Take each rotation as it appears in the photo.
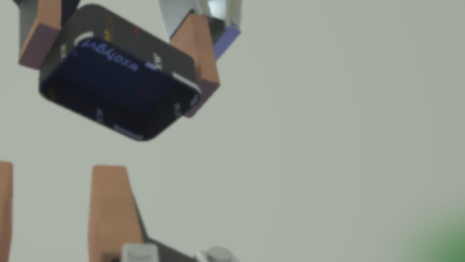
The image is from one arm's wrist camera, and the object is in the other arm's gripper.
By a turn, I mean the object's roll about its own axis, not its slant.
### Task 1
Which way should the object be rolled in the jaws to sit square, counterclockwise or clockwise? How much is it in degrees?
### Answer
Counterclockwise, 10.7 degrees
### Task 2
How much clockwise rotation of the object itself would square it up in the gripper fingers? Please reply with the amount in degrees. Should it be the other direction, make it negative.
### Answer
-10.7
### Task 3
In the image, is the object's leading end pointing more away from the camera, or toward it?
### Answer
Toward
